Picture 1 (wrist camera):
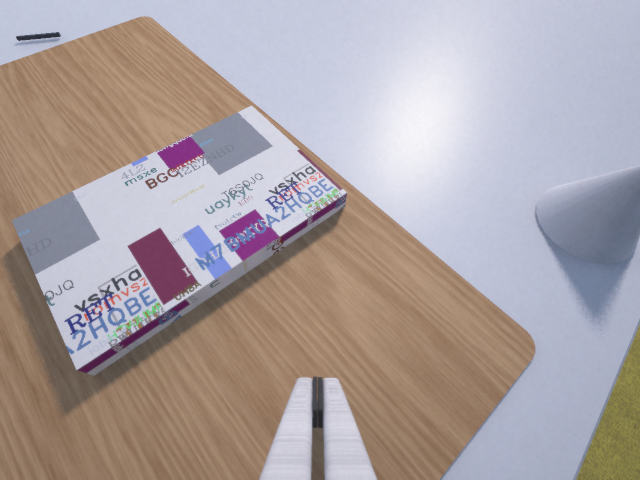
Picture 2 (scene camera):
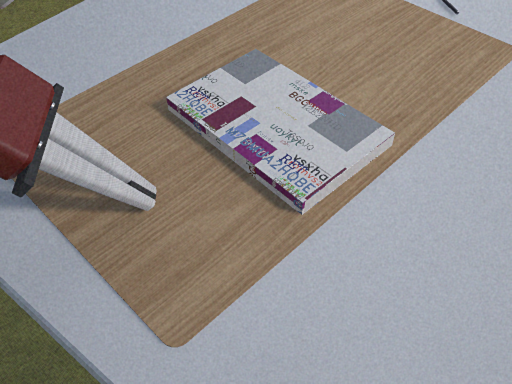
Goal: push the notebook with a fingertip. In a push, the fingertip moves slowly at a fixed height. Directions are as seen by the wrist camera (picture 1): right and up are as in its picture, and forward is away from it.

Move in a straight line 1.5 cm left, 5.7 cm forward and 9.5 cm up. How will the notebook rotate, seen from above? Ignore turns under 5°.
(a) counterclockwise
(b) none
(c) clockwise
a

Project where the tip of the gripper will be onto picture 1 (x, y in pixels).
(294, 187)

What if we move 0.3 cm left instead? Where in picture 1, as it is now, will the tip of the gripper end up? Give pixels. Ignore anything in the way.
(311, 384)

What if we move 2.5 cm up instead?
(317, 326)

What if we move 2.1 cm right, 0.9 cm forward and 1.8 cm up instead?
(363, 337)
